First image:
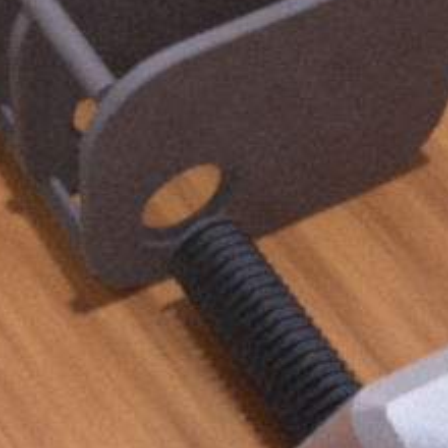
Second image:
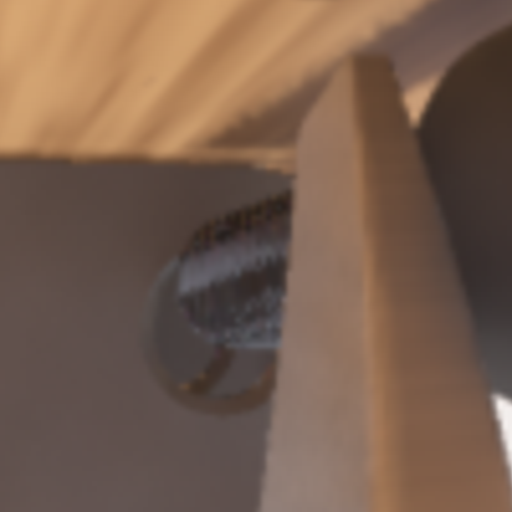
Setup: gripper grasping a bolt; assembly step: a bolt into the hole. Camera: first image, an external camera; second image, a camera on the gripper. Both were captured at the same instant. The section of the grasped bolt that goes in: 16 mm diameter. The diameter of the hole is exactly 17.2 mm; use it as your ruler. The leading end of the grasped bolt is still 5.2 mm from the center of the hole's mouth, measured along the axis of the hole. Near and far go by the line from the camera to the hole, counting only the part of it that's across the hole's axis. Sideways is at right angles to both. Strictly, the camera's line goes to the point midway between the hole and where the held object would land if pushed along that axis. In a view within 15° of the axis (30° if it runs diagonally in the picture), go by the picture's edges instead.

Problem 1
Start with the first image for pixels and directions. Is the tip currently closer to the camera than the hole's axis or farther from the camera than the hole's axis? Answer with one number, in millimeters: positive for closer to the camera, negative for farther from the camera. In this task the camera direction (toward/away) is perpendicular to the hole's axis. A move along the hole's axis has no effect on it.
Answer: -5
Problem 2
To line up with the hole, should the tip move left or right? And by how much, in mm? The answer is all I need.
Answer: 2 mm right
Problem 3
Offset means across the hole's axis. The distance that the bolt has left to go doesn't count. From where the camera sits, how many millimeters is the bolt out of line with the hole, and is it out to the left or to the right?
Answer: 2 mm, to the left
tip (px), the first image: x=201, y=243
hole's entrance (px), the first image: x=188, y=205
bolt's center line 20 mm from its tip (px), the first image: x=259, y=323
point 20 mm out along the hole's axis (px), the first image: x=246, y=284
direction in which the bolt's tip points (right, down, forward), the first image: [-0.42, -0.72, 0.56]
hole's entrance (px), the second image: x=224, y=329
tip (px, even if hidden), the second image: x=236, y=281
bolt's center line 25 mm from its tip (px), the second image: x=315, y=267
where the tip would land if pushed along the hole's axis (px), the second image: x=223, y=284
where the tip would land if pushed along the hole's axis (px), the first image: x=187, y=224
